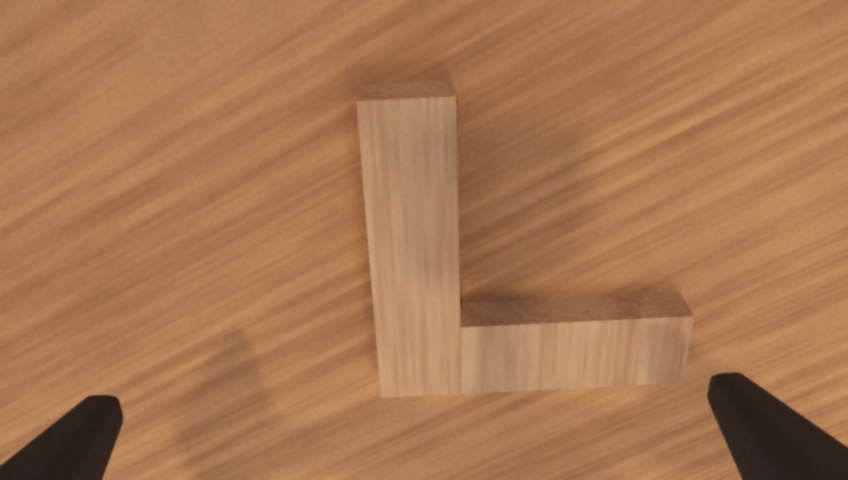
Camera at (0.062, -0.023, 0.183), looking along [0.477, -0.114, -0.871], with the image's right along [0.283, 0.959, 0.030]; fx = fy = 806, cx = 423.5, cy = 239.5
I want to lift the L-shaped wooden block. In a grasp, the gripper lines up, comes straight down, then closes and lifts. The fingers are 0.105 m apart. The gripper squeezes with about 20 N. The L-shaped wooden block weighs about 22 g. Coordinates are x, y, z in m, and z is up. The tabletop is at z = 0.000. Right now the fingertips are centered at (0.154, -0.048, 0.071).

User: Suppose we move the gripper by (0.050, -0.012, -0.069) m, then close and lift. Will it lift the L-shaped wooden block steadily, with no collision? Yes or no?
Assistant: No

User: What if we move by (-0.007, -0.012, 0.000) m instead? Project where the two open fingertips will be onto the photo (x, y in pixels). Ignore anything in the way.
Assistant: (41, 397) and (636, 376)

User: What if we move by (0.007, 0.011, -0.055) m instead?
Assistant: (244, 267) and (680, 252)

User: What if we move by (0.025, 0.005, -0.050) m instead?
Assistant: (248, 340) and (673, 326)

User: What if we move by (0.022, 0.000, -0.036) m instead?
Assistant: (210, 373) and (665, 357)
